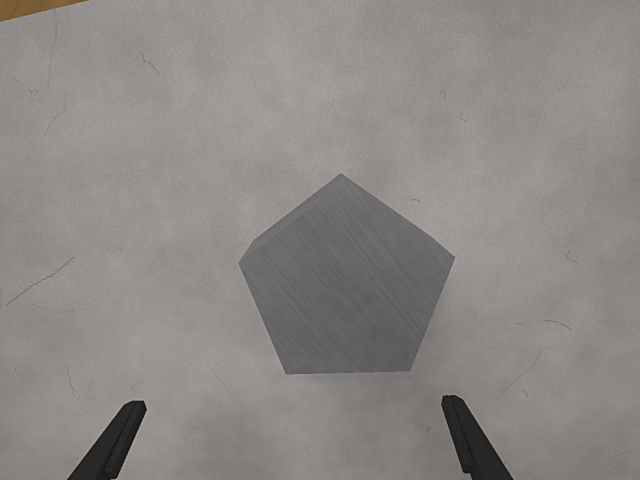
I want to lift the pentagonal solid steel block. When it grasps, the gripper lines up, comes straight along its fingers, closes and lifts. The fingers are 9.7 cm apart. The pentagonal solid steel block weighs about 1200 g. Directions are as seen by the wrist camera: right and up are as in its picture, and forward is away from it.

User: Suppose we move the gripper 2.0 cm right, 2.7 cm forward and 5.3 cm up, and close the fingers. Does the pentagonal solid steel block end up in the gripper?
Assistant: No
